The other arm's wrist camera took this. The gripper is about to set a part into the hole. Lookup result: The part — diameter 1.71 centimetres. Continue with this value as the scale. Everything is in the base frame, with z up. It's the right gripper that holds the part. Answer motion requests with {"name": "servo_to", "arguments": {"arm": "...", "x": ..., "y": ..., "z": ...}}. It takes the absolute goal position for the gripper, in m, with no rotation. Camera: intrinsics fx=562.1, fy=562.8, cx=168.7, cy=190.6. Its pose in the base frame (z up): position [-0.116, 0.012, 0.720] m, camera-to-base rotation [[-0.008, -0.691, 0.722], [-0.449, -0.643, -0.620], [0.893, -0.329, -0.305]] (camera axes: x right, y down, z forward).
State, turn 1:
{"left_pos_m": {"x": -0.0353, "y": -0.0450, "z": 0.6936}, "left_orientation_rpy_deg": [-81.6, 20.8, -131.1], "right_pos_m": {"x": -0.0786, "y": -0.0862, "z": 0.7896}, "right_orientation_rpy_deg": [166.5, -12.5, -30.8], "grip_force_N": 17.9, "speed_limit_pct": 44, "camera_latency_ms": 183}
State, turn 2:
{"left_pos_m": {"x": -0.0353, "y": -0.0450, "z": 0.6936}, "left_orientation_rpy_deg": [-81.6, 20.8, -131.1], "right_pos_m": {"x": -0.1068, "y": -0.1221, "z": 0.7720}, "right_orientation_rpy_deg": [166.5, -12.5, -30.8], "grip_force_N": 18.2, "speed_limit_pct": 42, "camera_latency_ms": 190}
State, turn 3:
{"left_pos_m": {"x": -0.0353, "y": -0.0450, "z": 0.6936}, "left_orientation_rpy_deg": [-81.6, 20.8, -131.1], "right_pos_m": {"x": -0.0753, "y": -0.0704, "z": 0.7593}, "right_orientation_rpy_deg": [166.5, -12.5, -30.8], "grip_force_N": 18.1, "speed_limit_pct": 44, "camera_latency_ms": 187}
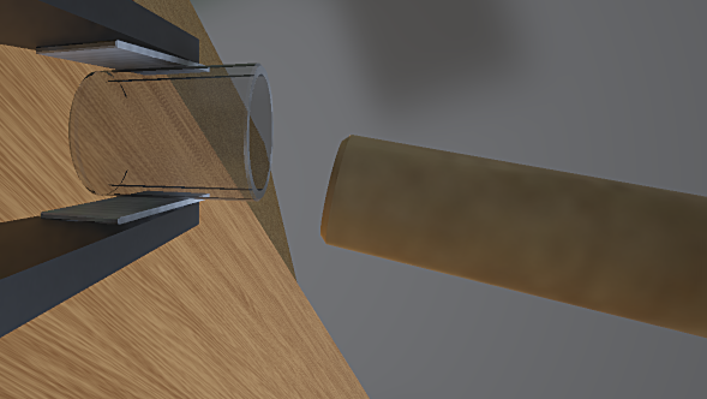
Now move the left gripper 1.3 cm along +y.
{"name": "servo_to", "arguments": {"arm": "left", "x": -0.0353, "y": -0.0320, "z": 0.6936}}
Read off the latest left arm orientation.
[-81.6, 20.8, -131.1]
